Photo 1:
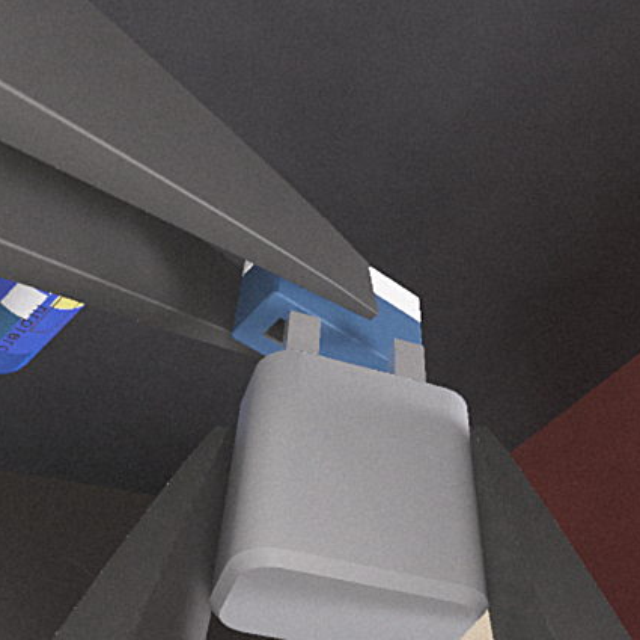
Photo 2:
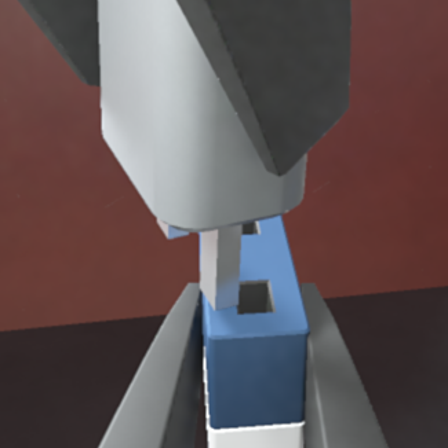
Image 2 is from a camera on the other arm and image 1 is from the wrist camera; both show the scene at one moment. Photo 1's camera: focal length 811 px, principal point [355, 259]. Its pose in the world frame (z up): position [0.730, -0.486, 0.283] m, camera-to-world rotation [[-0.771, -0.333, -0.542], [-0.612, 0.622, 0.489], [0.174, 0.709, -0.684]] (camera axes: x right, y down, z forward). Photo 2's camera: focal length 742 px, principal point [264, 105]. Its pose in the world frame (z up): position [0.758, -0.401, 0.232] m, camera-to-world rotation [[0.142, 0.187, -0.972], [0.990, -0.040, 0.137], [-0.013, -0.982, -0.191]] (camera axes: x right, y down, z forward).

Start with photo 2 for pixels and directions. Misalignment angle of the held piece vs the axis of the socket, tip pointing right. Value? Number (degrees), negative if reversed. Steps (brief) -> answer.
Tip at [194, 261]
30 mm back along its center line: [197, 103]
If it were straight, that would be at [190, 104]
The difference has a component of 7.0 px right
At about 6.36 px/mm, that's 7.0 / 6.36 = 1.1 mm
Its rear end leans asin(1.1 / 30) = 2° that way, so its tip points left
=> -2
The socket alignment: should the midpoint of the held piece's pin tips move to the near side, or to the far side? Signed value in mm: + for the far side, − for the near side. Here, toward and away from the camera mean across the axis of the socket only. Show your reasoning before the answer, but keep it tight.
Photo 2: tip at [194, 261], socket at [247, 256]
Photo 1: tip at [354, 333], socket at [330, 360]
Let g be the gap along the axis, d the offset away from photo 2's camera, and s the offset to the right in photo 2
s ≈ -9.4 mm
In photo 2 it looks -1.0 mm out along the axis: 0.81 g + 0.58 d + 0.03 s = -1.0
In photo 1 it looks 4.7 mm across the axis (right is positive): 0.77 d - 0.64 s = 4.7
Solving: g = 0.3 mm, d = -1.7 mm
=> 1.7
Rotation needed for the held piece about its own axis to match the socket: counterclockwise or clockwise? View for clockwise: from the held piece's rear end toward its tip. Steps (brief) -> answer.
Across its tip, its midline runs from [183, 264] to [204, 259]
Matched to the socket, that would run from [182, 262] to [205, 261]
So it's rolled about 19° counterclockwise
=> clockwise
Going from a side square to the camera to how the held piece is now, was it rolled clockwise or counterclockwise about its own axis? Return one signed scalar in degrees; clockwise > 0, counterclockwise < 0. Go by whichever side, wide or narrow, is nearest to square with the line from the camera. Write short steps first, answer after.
Across its tip, its midline runs from [183, 264] to [204, 259]
Square to the camera, that would run from [182, 261] to [205, 262]
So it's rolled about 22° counterclockwise
=> -22
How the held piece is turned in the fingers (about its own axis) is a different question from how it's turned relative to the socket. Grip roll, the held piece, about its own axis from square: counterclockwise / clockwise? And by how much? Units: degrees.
clockwise, 20 deg
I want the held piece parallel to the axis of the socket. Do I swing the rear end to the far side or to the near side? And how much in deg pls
near side, 1 deg
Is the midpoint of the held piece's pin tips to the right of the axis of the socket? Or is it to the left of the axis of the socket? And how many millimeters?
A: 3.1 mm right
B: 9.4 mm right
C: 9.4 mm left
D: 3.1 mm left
C
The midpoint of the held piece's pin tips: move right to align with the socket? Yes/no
yes
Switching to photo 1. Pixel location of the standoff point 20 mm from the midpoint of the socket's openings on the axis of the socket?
[327, 435]
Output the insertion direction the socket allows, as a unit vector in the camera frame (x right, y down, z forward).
[0.01, -0.61, 0.79]
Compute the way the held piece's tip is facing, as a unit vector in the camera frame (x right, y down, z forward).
[0.02, -0.65, 0.76]
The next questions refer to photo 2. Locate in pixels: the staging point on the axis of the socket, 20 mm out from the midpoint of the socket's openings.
[249, 156]
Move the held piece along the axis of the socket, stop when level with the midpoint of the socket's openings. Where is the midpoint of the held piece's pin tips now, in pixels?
[194, 263]
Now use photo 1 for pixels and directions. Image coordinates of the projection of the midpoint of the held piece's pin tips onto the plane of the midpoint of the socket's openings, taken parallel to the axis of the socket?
[354, 332]
